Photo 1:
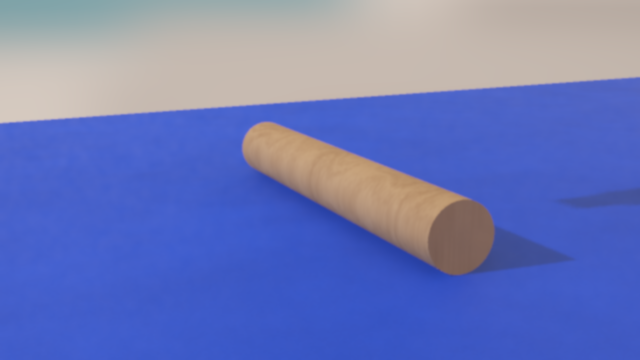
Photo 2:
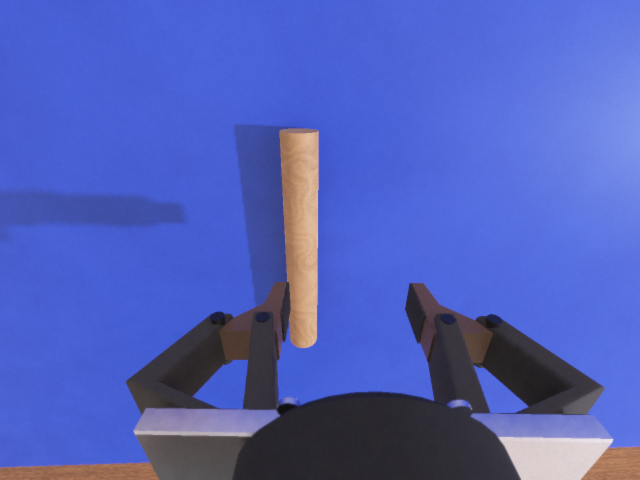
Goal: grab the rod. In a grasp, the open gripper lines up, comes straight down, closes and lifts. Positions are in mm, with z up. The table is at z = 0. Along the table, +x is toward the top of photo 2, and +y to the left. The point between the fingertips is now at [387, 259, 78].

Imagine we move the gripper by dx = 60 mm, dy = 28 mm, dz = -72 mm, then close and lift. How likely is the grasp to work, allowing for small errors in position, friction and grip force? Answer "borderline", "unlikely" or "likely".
likely
